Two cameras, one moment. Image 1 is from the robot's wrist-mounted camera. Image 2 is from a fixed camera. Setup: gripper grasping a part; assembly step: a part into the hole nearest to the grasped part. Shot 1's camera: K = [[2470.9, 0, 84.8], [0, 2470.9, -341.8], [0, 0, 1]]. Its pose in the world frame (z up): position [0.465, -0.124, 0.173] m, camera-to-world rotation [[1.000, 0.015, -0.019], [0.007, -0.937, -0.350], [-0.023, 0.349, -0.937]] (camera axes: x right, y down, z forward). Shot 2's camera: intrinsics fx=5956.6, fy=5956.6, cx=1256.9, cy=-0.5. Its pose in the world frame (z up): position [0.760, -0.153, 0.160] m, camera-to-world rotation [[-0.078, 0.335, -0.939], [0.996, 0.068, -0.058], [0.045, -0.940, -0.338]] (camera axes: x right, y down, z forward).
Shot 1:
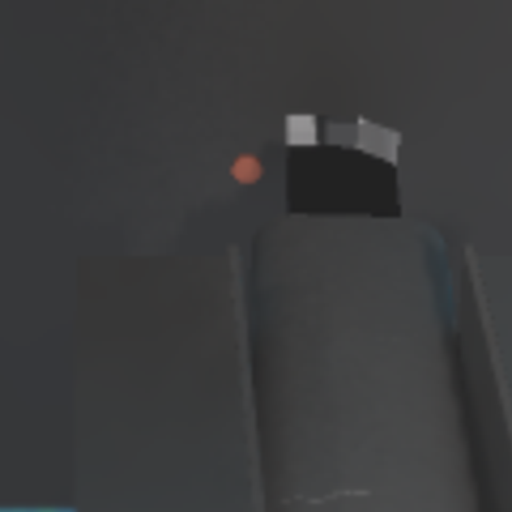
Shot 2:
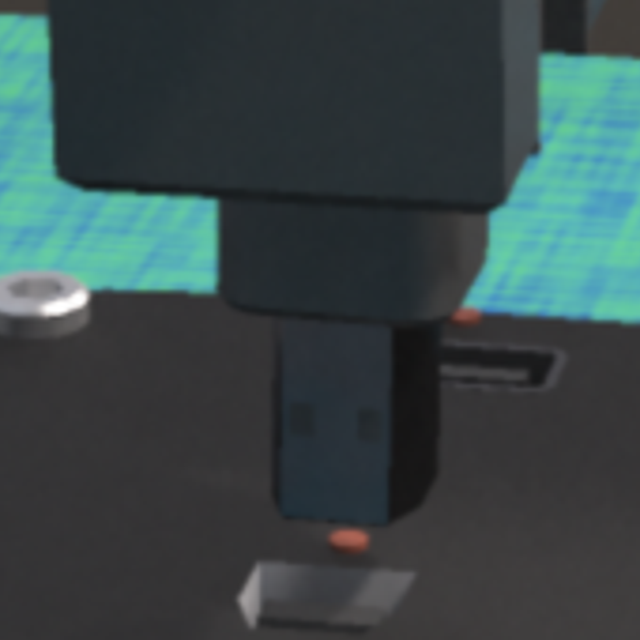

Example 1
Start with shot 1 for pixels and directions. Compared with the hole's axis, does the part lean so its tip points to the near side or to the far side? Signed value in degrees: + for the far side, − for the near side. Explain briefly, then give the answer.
If it were straight, the part would be seen about 33° from end-on
It's seen about 32° from end-on
Its rear end leans 33 - 32 = 1° to the near side, so its tip points to the far side
Answer: 1
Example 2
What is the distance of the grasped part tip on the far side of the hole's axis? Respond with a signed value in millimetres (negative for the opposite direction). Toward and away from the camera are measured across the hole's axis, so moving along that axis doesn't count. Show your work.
Shot 1: tip at (339, 195), hole at (341, 168)
Shot 2: tip at (348, 498), hole at (321, 598)
Let g be the gap along the axis, d the offset away from shot 1's camera, and s the offset to the right in shot 1
s ≈ -0.4 mm
In shot 1 it looks 1.8 mm out along the axis: 0.54 g + 0.84 d = 1.8
In shot 2 it looks 5.2 mm out along the axis: 0.9 g + 0.03 d - 0.43 s = 5.2
Solving: g = 5.6 mm, d = -1.5 mm
Answer: -1.5
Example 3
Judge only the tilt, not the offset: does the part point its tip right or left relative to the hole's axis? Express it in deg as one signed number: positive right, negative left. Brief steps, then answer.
Tip at (339, 195)
30 mm back along its center line: (358, 480)
If it were straight, that would be at (378, 489)
The difference has a component of 18.3 px left
At about 17.73 px/mm, that's 18.3 / 17.73 = 1.0 mm
Its rear end leans asin(1.0 / 30) = 2° that way, so its tip points right
Answer: 2
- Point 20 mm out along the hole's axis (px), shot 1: (365, 341)
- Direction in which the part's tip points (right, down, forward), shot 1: [0.06, -0.33, 0.94]
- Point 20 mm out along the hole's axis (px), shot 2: (318, 245)
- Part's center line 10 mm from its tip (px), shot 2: (352, 319)
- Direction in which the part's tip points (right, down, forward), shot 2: [-0.07, 0.95, 0.30]
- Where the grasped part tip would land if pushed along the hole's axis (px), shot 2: (349, 595)
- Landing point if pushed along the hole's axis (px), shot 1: (333, 151)
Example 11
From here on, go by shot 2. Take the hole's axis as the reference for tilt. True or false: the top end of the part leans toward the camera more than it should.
False
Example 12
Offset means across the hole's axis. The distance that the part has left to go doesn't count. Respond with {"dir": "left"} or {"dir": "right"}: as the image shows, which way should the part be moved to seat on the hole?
{"dir": "left"}
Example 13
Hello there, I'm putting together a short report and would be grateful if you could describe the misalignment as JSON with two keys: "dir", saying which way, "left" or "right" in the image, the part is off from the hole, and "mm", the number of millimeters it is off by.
{"dir": "right", "mm": 1.5}
